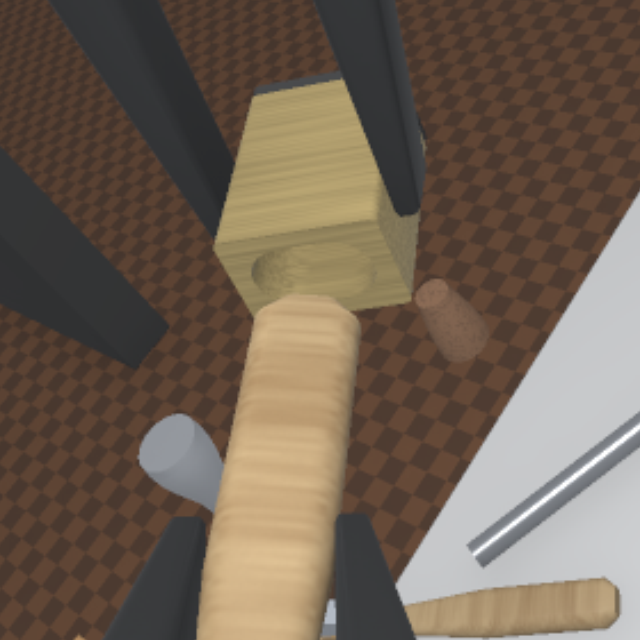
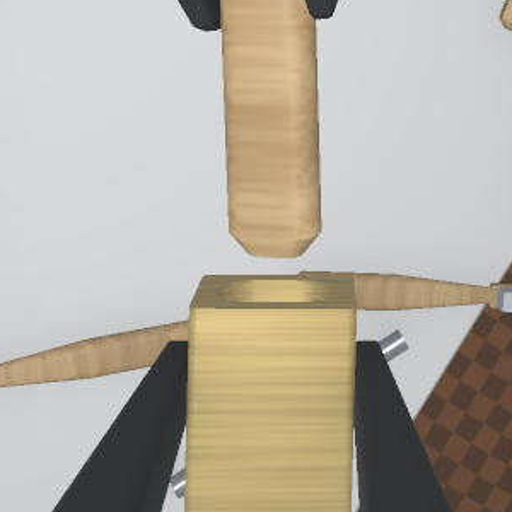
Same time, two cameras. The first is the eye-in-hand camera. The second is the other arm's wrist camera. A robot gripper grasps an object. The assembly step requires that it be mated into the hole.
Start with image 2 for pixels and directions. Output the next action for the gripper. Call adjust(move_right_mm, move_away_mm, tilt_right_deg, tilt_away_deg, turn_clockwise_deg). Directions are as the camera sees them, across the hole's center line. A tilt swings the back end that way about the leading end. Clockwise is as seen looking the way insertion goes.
adjust(0.3, -0.5, 3, 5, -19)
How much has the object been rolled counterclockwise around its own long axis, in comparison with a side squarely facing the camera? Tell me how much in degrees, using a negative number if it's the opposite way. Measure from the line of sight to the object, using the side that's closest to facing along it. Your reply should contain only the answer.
-22
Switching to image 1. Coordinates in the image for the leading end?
(310, 307)
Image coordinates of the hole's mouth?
(313, 273)
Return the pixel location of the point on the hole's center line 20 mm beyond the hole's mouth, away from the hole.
(295, 375)
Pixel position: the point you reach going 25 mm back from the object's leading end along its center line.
(290, 434)
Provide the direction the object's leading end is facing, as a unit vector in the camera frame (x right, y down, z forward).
[0.05, -0.58, 0.81]
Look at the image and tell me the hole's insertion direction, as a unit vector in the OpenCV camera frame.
[0.08, -0.65, 0.75]
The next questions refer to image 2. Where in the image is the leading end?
(275, 252)
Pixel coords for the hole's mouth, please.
(276, 290)
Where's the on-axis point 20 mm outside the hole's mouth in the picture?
(279, 177)
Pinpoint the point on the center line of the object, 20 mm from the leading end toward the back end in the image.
(272, 141)
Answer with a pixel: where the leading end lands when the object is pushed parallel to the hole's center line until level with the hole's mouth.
(274, 290)
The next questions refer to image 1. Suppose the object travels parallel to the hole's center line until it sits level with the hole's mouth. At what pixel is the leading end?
(316, 275)
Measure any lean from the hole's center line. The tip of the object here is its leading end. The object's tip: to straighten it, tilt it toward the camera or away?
Toward, by 6°.
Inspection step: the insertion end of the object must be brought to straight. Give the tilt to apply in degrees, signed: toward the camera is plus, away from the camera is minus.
6°
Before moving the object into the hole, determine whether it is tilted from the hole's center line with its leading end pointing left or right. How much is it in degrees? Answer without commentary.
1° left
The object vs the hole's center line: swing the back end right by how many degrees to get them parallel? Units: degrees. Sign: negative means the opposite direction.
-1
